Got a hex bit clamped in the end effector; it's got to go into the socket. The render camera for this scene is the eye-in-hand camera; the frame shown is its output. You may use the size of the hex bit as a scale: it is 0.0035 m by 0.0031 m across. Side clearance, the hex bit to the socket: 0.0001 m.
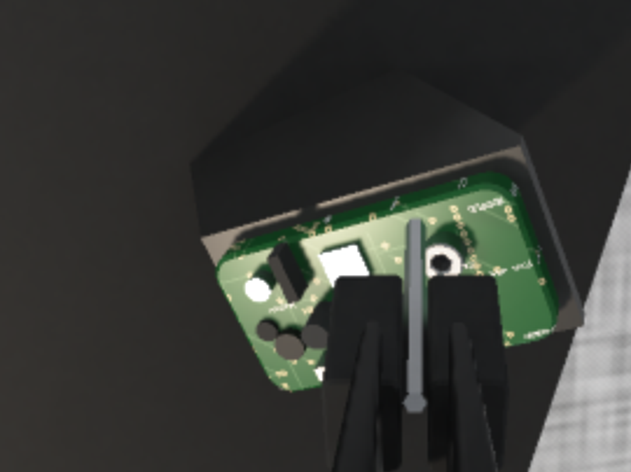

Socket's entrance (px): (441, 264)
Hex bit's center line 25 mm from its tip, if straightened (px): (383, 300)
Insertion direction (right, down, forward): [0.21, -0.49, 0.85]

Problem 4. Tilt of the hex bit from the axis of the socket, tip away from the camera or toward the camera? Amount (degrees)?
5.4 degrees away

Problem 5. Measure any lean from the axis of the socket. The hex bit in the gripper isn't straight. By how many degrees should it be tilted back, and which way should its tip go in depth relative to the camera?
5.4°, tip toward the camera

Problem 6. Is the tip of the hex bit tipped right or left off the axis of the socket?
Left

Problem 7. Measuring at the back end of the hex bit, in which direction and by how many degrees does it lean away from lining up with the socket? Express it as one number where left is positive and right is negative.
-9.9°

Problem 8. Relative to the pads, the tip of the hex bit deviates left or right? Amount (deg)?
0.0 degrees

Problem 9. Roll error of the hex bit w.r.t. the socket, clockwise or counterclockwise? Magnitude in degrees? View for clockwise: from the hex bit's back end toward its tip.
Unclear from this view: somewhere between 27.0 degrees clockwise and 6.0 degrees counterclockwise. I'd look again from closer, or from another side.
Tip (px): (415, 225)

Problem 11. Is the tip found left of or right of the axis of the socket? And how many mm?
7 mm left

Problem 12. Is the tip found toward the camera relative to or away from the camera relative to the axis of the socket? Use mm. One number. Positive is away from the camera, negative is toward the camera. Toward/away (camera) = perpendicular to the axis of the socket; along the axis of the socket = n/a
-8

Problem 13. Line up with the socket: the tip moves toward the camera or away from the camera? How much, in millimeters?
8 mm away
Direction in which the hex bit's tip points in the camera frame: [0.02, -0.46, 0.89]
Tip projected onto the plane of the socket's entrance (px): (420, 213)
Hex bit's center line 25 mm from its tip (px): (415, 296)
